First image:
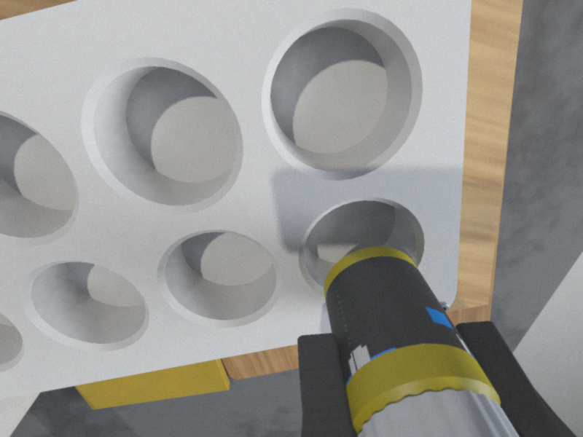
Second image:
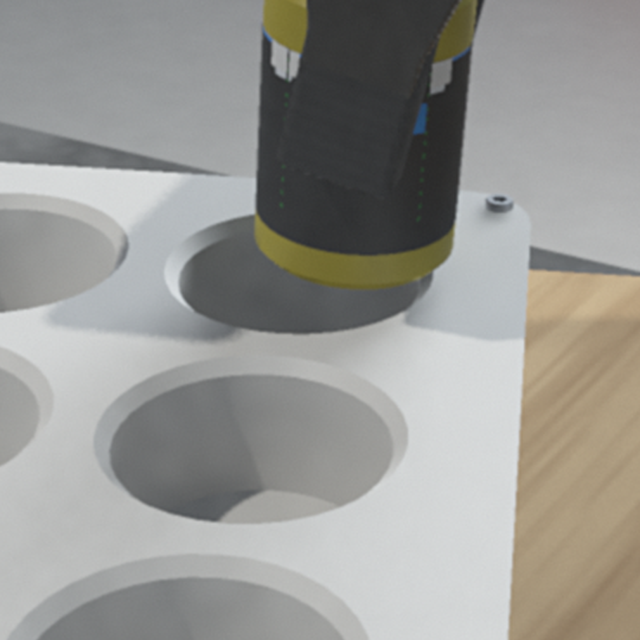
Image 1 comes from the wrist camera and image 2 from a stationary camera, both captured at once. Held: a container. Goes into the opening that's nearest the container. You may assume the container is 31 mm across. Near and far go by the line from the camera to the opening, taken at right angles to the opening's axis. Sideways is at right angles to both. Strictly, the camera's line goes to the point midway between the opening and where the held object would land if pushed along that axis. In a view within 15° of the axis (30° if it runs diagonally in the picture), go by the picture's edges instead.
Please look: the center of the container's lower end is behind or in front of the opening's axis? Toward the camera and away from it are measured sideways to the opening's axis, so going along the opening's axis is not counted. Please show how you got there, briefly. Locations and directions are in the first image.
The first image: leading end at (369, 281), opening at (361, 255)
The second image: leading end at (353, 248), opening at (300, 268)
Let g be the gap along the axis, d the offset away from the first image's camera, and s the offset to the right in the first image
s ≈ -1.1 mm
In the first image it looks 8.9 mm out along the axis: 0.6 g + 0.8 d + 0.01 s = 8.9
In the second image it looks 3.2 mm out along the axis: 0.89 g + 0.04 d + 0.46 s = 3.2
Solving: g = 3.8 mm, d = 8.3 mm
Final answer: behind

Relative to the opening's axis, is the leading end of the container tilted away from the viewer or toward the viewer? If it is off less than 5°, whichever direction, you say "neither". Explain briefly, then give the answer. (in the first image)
If it were straight, the container would be seen about 42° from end-on
It's seen about 44° from end-on
Its tail end leans 44 - 42 = 2° away from the viewer, so its leading end points toward the viewer
Final answer: neither
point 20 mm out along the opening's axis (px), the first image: (379, 296)
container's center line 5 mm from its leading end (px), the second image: (355, 219)
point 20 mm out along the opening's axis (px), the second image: (300, 152)
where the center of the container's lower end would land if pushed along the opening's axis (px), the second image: (353, 269)
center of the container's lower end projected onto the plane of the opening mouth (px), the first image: (366, 274)

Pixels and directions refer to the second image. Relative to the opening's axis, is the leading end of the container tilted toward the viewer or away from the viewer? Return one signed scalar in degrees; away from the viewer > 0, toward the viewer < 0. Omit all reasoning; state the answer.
+1
